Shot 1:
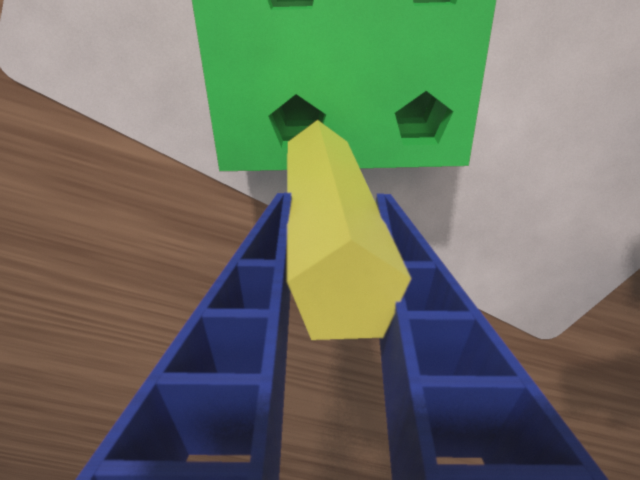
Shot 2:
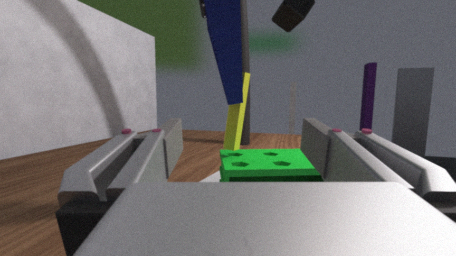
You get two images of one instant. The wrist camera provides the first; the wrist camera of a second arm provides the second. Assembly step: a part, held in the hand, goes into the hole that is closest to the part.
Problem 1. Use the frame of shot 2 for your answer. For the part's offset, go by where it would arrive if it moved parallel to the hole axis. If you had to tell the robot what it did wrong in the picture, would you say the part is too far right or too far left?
I'd say it's too far left.

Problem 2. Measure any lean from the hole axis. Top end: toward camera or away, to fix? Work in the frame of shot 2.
away

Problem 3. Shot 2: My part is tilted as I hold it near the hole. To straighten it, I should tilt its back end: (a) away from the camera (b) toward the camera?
a

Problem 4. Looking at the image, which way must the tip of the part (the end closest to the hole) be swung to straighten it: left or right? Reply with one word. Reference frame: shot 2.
right

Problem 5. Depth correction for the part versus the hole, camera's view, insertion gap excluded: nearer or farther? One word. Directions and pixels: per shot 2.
farther
